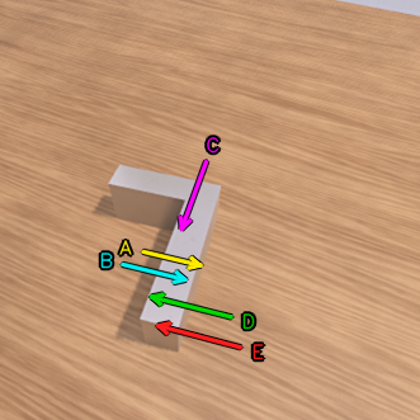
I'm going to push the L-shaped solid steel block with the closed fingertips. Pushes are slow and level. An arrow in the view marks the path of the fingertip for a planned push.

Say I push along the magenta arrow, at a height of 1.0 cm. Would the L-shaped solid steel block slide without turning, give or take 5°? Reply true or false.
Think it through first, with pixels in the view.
The push goes from [206, 161] to [181, 228].
In the view, it goes mostly down.
The center of mass is at [174, 237]. Projected to the push's height, it's at [174, 243].
The push's line passes through the center of mass.
Pushing down, through the center of mass, slides it with almost no turn.
Answer: true
